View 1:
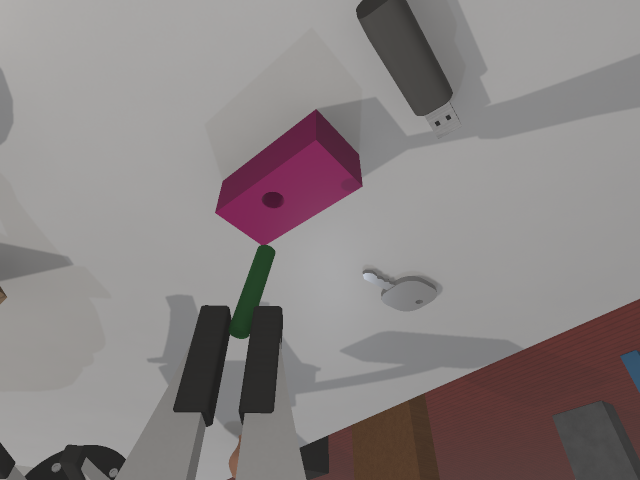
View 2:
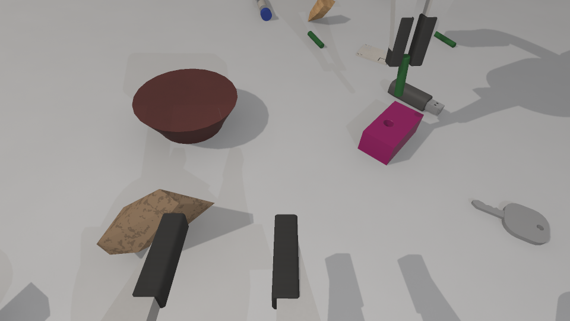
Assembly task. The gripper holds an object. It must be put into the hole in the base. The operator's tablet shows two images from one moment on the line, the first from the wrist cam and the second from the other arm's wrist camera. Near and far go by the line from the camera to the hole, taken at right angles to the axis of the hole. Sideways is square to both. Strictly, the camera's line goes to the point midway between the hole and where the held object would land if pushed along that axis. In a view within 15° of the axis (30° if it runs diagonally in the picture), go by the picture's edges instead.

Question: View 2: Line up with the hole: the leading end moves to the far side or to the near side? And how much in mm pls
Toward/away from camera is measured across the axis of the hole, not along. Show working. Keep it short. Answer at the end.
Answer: View 2: leading end at (398, 94), hole at (388, 123)
View 1: leading end at (266, 249), hole at (273, 200)
Let g be the gap along the axis, d the offset away from view 2's camera, and s the offset to the right in view 2
s ≈ -1.0 mm
In view 2 it looks 19.7 mm out along the axis: 0.79 g + 0.62 d = 19.7
In view 1 it looks 15.1 mm out along the axis: 0.68 g - 0.66 d + 0.32 s = 15.1
Solving: g = 23.9 mm, d = 1.3 mm
Answer: 1.3 mm to the near side
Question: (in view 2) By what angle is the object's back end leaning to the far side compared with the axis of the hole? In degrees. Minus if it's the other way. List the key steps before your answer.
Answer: If it were straight, the object would be seen about 57° from end-on
It's seen about 52° from end-on
Its back end leans 57 - 52 = 5° to the near side, so its leading end points to the far side
Answer: -5
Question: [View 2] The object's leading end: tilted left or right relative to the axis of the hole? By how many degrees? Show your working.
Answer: Leading end at (398, 94)
20 mm back along its center line: (403, 69)
If it were straight, that would be at (408, 68)
The difference has a component of 4.8 px left
At about 1.66 px/mm, that's 4.8 / 1.66 = 2.9 mm
Its back end leans asin(2.9 / 20) = 8° that way, so its leading end points right
Answer: 8° right
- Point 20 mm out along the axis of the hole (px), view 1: (268, 243)
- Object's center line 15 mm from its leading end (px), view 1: (253, 289)
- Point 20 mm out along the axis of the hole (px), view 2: (397, 100)
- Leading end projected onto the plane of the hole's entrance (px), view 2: (387, 121)
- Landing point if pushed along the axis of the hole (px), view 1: (272, 196)
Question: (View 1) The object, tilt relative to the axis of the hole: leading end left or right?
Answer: Right
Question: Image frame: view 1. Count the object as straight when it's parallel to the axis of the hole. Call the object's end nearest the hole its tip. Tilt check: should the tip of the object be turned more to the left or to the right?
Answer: left
